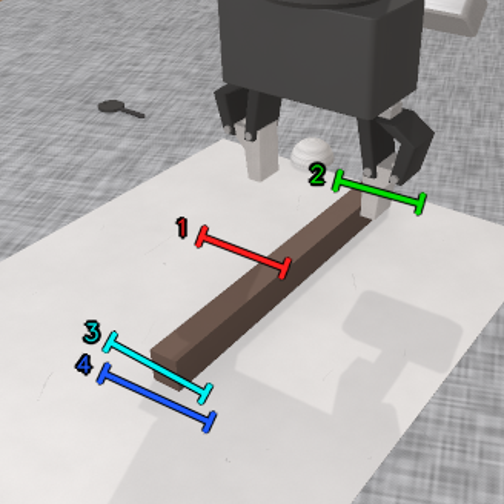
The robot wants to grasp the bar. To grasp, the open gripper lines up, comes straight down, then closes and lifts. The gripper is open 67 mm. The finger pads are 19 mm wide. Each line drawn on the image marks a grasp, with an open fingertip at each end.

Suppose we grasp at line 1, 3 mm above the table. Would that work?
No.
